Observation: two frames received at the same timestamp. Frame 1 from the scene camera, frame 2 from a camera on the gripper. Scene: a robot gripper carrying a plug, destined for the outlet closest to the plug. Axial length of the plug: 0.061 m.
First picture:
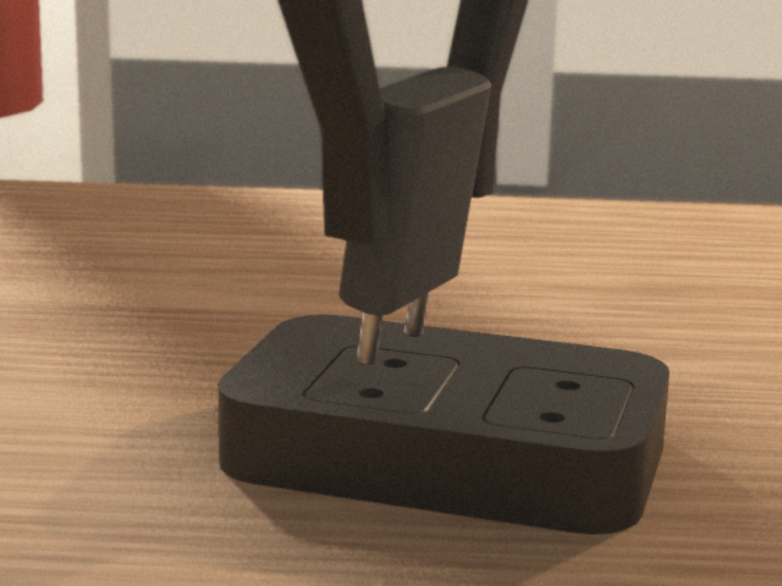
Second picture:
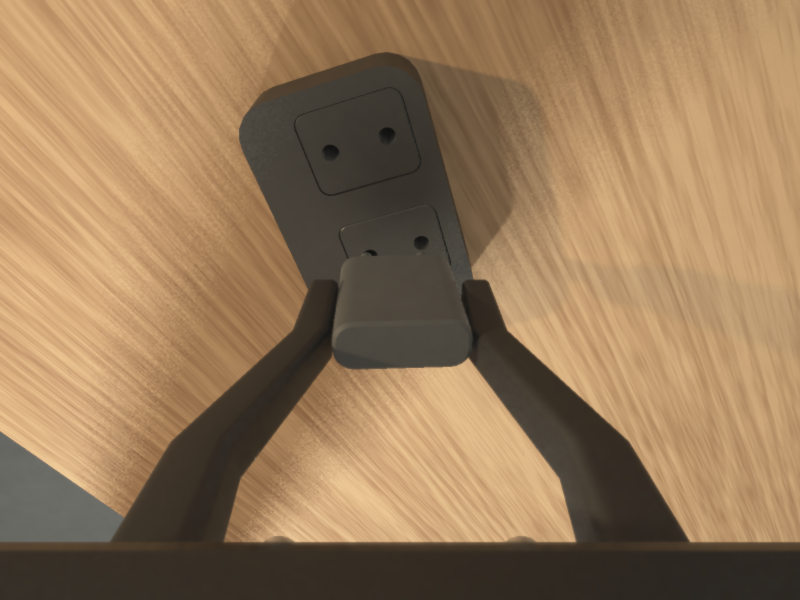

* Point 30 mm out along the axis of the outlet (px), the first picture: [386, 249]
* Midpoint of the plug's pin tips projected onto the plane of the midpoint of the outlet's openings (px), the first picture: [389, 378]
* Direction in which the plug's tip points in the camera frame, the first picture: [-0.14, 0.89, 0.44]
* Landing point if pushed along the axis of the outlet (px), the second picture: [394, 246]
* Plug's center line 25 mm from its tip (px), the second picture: [396, 287]
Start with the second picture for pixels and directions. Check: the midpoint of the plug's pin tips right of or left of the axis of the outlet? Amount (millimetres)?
0.5 mm left
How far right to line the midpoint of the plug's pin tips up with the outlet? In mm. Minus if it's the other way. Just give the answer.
0.5
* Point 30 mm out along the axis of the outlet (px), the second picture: [395, 297]
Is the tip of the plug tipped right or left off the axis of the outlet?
Left
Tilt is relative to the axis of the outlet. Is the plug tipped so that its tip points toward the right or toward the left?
Its tip points toward the left.
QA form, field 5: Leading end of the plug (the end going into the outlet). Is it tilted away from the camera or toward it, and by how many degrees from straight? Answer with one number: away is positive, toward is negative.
10°
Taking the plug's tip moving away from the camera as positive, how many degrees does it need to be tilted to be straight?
-10°
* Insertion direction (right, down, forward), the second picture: [0.00, -0.57, 0.82]
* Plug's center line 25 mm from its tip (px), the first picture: [406, 245]
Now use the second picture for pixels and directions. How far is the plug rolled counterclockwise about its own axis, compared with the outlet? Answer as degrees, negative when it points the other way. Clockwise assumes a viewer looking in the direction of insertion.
-17
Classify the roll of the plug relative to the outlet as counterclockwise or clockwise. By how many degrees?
17 deg clockwise
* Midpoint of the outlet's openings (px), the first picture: [383, 377]
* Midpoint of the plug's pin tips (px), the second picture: [394, 257]
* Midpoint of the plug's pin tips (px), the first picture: [390, 347]
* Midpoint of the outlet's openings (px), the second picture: [395, 249]
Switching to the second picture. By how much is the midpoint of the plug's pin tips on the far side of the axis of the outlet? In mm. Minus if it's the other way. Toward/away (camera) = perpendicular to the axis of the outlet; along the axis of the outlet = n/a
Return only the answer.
-1.3
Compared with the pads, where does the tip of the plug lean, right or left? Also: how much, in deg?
3 deg left
